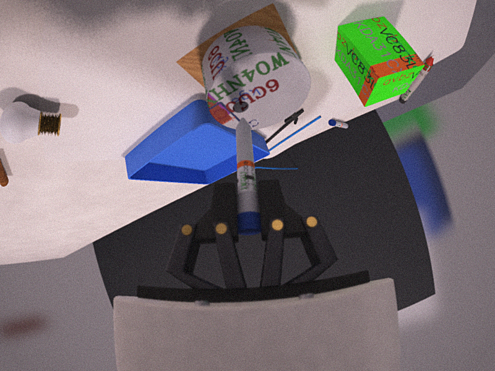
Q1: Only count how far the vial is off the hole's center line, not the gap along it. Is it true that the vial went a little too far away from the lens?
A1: Yes

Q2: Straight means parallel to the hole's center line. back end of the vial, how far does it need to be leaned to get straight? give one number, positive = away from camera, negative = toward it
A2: +8°

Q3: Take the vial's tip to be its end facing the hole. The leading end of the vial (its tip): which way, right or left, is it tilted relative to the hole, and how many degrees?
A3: Right, 9°

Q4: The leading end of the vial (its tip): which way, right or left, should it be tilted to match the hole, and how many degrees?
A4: Left, 9°

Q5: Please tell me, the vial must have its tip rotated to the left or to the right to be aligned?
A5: To the left.
